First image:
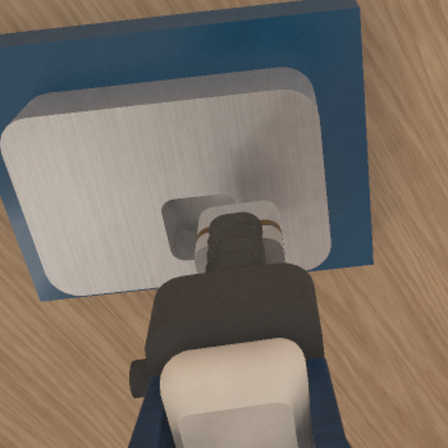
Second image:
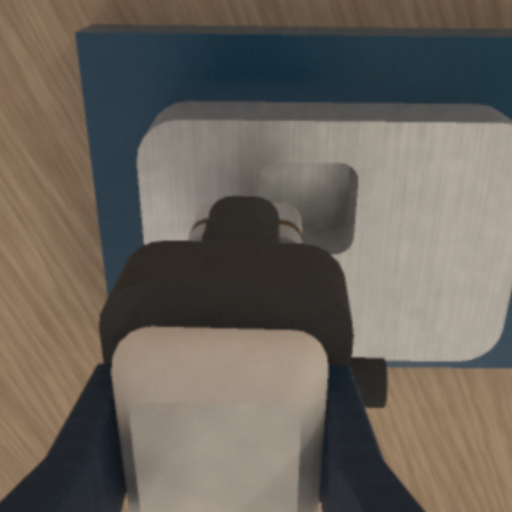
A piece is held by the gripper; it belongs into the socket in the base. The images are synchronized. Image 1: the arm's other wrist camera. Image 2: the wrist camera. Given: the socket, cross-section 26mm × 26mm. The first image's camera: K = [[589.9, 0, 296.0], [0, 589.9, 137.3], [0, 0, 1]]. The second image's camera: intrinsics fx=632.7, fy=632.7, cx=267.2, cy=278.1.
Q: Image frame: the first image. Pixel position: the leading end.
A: [242, 235]

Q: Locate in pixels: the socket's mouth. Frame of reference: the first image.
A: [203, 228]

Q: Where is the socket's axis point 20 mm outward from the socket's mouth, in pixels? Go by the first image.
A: [197, 264]

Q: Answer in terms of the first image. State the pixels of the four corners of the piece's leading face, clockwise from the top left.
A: [198, 208], [275, 198], [284, 260], [211, 269]

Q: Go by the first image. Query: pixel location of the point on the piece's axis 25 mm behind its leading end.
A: [242, 286]

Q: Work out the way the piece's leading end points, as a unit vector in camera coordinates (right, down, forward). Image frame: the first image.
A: [-0.08, -0.44, 0.90]

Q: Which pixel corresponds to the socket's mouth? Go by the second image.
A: [307, 210]

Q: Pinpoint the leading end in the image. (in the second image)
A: [249, 248]

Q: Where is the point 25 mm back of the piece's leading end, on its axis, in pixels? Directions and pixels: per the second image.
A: [242, 298]

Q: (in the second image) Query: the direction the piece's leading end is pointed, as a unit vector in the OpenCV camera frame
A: [0.03, -0.47, 0.88]

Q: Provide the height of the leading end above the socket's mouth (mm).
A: 13.7

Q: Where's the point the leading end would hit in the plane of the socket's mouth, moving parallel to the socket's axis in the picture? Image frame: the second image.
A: [250, 226]

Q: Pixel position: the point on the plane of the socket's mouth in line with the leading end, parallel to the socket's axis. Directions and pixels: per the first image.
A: [244, 211]

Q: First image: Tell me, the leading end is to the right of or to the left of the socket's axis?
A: Right

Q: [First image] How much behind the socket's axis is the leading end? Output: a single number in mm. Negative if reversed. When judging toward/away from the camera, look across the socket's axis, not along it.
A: -8.4

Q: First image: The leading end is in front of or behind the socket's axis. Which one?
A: In front

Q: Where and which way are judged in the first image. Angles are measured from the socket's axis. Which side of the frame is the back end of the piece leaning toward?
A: Right

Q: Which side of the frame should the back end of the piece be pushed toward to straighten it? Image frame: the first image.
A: Left

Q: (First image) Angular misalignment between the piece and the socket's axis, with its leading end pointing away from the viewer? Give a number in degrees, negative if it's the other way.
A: 0.4

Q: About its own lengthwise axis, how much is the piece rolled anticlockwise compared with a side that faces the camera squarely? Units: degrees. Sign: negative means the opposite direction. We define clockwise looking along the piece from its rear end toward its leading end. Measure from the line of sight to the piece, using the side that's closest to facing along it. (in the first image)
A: 8.0

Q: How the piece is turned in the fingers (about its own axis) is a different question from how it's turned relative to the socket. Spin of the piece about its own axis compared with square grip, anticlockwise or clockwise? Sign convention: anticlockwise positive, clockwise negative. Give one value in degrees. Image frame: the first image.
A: 0.0
